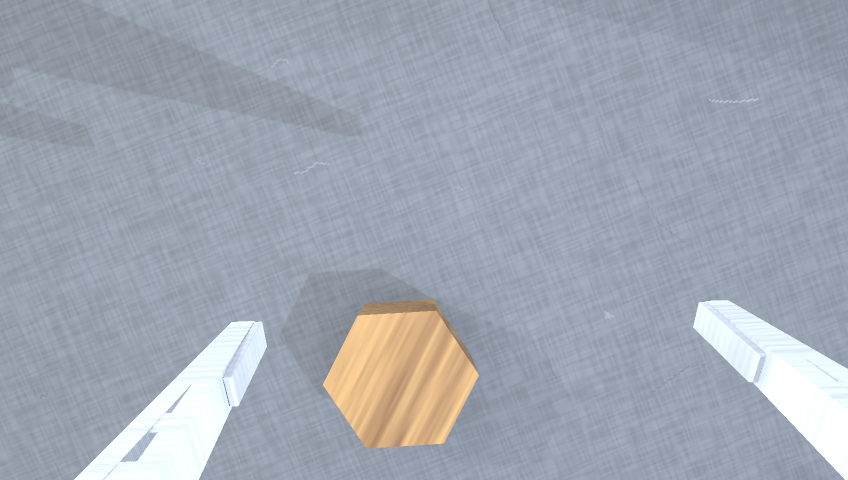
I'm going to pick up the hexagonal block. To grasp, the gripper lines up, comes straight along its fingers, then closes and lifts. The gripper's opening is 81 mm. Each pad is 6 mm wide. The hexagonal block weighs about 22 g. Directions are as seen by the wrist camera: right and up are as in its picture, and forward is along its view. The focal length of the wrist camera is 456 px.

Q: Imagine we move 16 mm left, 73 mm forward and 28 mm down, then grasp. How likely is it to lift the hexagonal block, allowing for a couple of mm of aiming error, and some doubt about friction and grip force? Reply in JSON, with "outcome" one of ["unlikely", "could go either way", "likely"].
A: {"outcome": "likely"}

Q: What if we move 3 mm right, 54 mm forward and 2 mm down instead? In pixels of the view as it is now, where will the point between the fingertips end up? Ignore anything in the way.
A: (467, 297)

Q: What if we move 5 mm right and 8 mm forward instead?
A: (502, 316)
